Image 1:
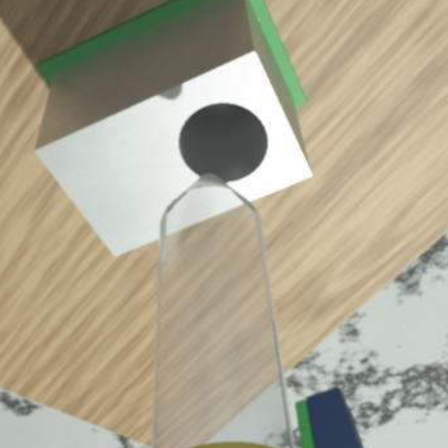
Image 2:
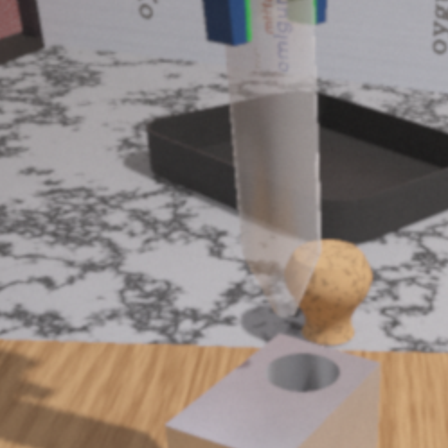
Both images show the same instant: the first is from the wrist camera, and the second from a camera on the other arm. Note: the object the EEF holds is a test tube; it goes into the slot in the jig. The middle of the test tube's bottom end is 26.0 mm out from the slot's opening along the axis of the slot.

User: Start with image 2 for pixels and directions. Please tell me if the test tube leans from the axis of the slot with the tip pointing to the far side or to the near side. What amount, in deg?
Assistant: near side, 2 degrees
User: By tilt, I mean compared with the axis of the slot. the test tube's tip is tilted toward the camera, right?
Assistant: yes
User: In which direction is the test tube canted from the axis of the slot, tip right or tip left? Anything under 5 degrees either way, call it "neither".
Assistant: neither
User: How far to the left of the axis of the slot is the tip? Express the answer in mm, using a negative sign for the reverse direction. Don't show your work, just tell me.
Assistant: 5.9
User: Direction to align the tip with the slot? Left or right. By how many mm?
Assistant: right, 5.9 mm
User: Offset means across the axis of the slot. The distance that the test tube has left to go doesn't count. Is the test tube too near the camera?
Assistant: Yes
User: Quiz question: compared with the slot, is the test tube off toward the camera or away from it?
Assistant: Toward it
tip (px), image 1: x=208, y=183
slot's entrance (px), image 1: x=224, y=144
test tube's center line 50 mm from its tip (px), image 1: x=214, y=293
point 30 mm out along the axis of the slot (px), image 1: x=229, y=198
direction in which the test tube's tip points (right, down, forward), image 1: [-0.11, -0.66, 0.74]
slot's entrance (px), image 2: x=302, y=371
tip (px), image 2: x=285, y=312
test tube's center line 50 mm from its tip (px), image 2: x=277, y=176
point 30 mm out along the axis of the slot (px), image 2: x=301, y=301
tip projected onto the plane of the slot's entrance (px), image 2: x=287, y=373
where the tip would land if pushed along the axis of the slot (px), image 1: x=205, y=137
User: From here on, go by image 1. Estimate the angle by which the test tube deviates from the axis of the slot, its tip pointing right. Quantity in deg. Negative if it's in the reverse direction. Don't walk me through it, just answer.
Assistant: 0
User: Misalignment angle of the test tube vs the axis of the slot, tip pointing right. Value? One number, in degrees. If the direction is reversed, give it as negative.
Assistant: 0
